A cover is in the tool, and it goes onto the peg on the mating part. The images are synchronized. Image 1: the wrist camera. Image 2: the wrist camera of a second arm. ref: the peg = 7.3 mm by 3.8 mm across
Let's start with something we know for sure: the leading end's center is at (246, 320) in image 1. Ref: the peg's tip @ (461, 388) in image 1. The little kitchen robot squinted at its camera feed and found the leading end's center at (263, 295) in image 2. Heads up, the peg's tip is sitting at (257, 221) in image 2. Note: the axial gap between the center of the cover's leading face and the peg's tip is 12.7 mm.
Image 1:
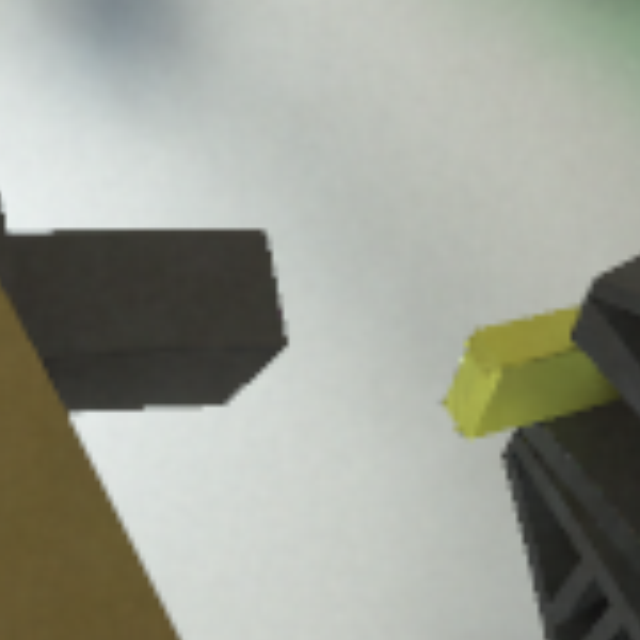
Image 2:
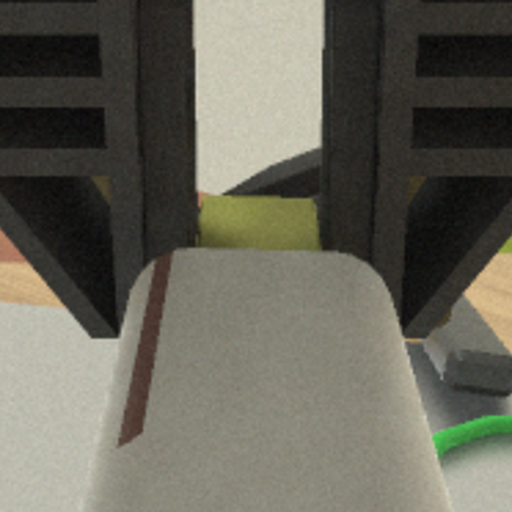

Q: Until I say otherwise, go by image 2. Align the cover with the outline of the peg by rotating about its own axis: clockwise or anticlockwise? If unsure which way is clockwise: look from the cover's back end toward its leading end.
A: anticlockwise

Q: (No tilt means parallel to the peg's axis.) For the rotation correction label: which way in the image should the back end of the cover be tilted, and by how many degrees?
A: Left, 4.2°

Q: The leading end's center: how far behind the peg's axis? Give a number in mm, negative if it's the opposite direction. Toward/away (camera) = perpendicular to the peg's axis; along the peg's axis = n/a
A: +9

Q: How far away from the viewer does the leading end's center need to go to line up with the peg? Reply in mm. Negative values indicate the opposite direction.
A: -9

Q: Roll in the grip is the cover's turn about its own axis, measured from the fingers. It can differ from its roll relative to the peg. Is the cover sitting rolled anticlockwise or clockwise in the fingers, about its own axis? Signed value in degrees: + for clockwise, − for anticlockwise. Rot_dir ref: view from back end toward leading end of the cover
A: +18.3

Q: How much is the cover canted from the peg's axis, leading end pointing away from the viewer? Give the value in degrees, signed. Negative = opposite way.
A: -7.6

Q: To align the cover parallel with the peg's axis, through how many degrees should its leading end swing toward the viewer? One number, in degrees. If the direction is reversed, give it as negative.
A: -7.6

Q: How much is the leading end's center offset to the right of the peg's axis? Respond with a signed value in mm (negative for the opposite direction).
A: 0
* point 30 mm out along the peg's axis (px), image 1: (43, 482)
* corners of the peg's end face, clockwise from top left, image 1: (465, 337), (487, 371), (457, 437), (437, 403)
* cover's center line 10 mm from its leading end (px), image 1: (104, 324)
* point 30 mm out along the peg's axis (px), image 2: (255, 133)
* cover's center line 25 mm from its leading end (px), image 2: (282, 250)
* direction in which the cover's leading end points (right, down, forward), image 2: [-0.07, 0.15, -0.99]
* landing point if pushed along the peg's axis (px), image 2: (265, 349)
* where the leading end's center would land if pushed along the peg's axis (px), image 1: (404, 288)

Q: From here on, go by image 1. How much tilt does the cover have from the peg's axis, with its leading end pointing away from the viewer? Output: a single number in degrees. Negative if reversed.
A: -0.9
